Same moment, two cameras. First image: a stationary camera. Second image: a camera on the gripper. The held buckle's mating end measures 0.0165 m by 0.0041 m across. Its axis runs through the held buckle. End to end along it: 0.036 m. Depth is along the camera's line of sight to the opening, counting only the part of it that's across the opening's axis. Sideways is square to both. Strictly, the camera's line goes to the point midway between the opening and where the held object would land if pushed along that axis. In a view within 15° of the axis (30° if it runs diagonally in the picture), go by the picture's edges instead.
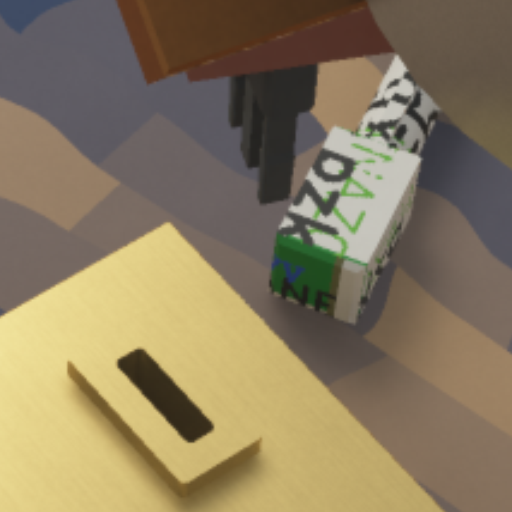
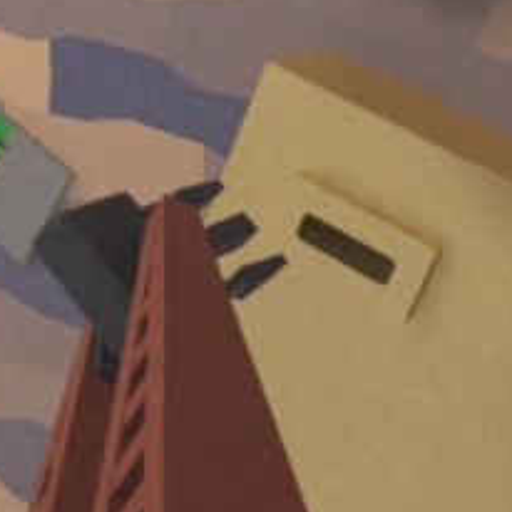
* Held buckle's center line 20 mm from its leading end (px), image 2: (165, 263)
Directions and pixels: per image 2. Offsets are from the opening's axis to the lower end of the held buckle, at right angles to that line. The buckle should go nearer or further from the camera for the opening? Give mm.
Further, 9.2 mm.
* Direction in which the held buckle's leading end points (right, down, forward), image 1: [-0.06, 0.58, 0.81]
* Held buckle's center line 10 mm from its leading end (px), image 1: (262, 111)
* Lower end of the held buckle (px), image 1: (258, 158)
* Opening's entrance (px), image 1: (164, 395)
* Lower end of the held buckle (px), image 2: (244, 229)
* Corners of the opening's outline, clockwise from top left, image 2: (305, 210), (398, 262), (385, 288), (294, 236)
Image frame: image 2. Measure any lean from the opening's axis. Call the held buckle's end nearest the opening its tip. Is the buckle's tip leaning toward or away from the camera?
It's leaning toward the camera.
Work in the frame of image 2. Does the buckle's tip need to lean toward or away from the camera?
It needs to lean away from the camera.
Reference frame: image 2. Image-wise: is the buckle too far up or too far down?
Too far up
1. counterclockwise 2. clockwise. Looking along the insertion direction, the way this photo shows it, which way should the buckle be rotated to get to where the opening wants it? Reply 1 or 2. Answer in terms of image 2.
1
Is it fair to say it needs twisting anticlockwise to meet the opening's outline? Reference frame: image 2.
Yes
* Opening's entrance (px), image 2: (344, 248)
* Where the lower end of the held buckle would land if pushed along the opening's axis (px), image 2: (372, 181)
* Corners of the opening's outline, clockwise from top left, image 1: (112, 362), (141, 345), (217, 428), (189, 445)
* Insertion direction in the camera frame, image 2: [0.60, -0.13, 0.79]
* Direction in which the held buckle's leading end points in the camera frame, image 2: [0.61, -0.17, 0.77]
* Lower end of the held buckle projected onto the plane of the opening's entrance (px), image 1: (232, 352)
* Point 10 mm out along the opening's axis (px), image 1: (169, 353)
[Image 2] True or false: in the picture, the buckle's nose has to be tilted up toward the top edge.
False
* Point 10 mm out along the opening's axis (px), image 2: (318, 260)
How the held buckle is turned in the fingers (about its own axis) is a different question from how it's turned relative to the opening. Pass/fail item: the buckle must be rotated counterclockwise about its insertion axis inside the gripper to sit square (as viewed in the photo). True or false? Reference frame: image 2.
True
